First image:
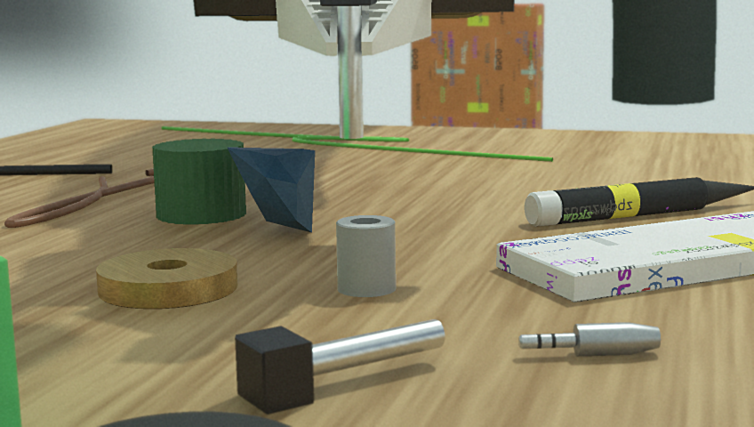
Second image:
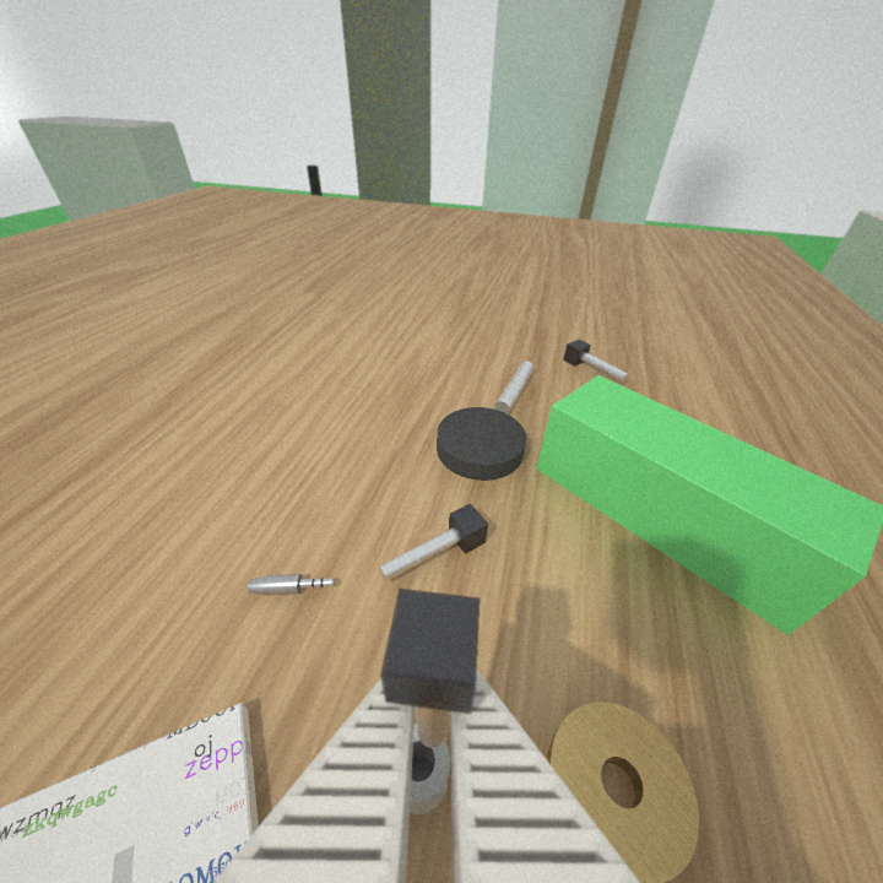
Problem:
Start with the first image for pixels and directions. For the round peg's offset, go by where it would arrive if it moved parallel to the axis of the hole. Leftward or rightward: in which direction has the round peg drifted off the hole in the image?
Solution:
Leftward
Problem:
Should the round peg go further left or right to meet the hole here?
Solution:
right
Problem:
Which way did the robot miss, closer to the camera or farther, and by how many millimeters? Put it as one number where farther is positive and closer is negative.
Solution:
-0.9 mm
